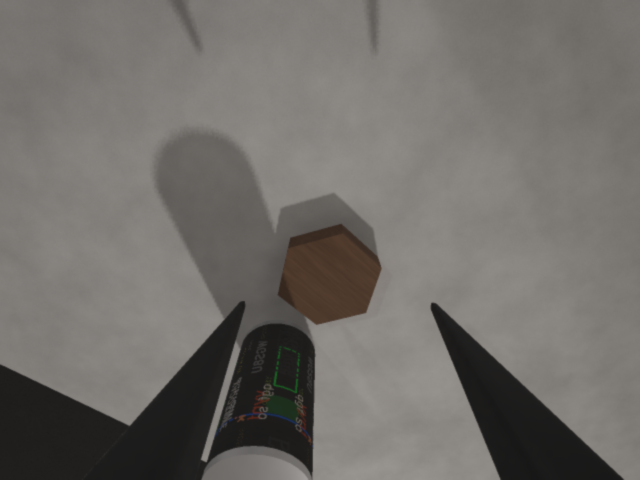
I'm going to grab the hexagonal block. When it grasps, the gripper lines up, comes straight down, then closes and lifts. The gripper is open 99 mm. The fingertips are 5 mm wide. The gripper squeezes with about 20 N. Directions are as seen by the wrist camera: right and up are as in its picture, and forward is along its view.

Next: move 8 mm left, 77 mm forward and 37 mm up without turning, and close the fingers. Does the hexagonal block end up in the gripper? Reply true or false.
false
